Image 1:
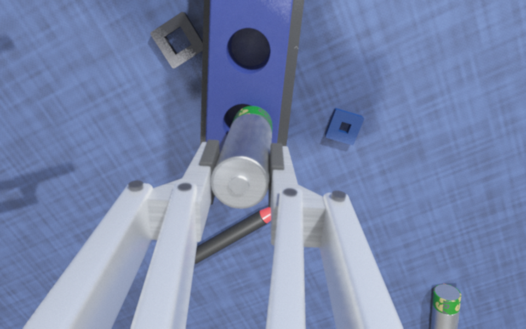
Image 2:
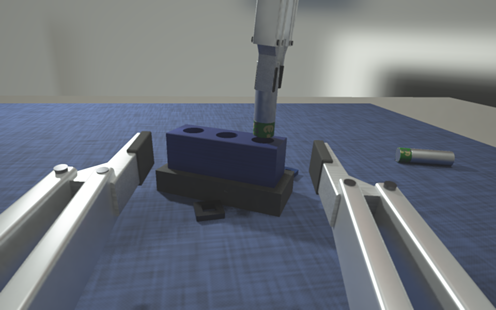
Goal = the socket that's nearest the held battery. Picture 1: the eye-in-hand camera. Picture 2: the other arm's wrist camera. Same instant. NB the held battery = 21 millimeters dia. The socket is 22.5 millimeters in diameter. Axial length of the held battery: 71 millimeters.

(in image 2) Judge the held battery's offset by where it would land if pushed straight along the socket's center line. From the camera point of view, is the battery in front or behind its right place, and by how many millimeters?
Behind, 5.4 mm
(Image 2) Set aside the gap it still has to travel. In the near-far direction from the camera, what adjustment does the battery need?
Move it nearer the camera.
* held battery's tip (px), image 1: (252, 125)
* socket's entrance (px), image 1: (243, 124)
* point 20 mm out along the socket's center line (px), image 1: (240, 135)
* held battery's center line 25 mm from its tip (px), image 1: (249, 141)
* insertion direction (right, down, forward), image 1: [0.01, -0.38, 0.92]
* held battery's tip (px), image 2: (263, 134)
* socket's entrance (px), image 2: (262, 139)
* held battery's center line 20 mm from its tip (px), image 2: (264, 115)
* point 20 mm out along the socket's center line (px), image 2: (263, 120)
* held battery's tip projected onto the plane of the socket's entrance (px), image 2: (263, 138)
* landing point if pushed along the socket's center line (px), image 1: (253, 122)
